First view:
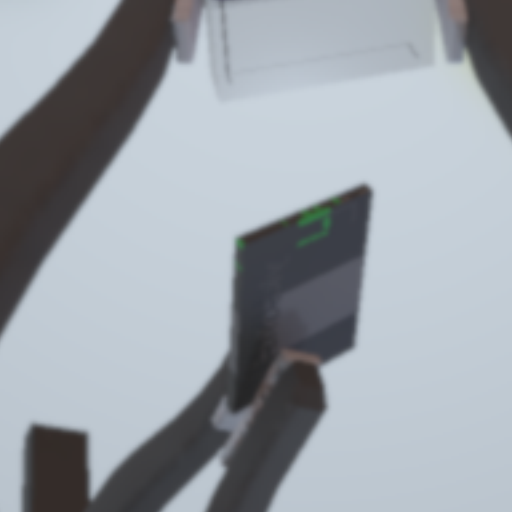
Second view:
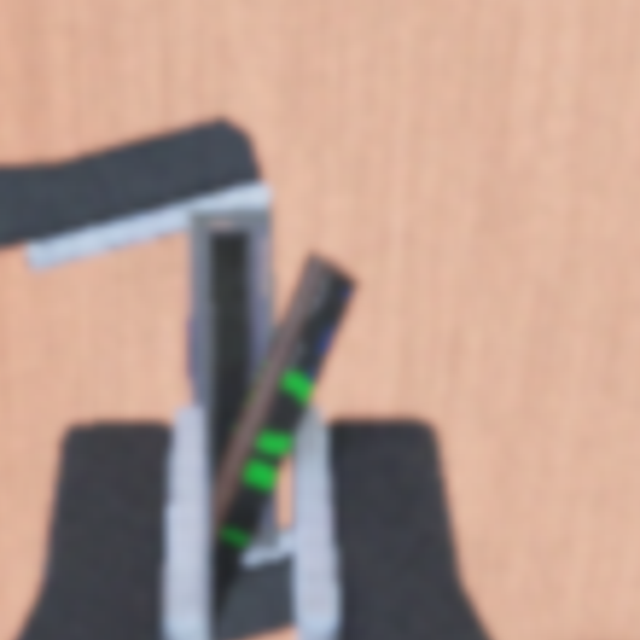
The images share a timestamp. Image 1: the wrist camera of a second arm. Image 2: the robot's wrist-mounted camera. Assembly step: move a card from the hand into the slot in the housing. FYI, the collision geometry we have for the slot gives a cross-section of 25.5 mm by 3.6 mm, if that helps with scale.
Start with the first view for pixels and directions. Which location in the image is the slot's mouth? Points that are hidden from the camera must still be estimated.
[322, 69]

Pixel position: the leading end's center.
[307, 211]

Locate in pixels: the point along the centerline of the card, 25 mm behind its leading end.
[296, 342]

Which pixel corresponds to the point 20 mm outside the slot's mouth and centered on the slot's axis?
[325, 186]

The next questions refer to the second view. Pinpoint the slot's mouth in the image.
[233, 378]

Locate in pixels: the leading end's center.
[260, 406]

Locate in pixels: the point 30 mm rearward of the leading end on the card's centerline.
[263, 463]

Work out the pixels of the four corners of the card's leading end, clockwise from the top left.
[309, 249], [335, 259], [212, 560], [186, 549]

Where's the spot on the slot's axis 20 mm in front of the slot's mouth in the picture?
[242, 373]

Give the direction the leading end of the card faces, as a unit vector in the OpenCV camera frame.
[0.01, -0.14, 0.99]

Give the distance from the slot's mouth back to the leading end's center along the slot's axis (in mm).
24.9 mm

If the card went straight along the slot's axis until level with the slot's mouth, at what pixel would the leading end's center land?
[246, 408]

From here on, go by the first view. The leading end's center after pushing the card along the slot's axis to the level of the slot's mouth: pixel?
[301, 67]

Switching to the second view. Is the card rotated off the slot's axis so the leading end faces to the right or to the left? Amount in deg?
right, 2 deg

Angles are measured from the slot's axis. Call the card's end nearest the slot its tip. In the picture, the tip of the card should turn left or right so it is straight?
left

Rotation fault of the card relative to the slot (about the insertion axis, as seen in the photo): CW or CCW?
CW

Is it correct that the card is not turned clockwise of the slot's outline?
No

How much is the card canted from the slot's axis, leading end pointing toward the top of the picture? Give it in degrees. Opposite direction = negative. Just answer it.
7

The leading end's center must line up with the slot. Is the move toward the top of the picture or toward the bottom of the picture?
up

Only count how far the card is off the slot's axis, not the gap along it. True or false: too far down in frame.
True

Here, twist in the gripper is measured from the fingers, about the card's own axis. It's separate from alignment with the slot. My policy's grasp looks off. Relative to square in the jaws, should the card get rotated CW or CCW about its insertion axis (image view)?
CCW

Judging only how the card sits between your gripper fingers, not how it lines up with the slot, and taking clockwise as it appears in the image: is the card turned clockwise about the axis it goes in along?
Yes

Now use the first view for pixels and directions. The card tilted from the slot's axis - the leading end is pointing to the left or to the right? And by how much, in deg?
right, 6 deg

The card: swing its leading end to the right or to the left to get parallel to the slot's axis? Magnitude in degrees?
left, 6 deg

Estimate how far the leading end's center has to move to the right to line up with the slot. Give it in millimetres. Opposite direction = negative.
2.8
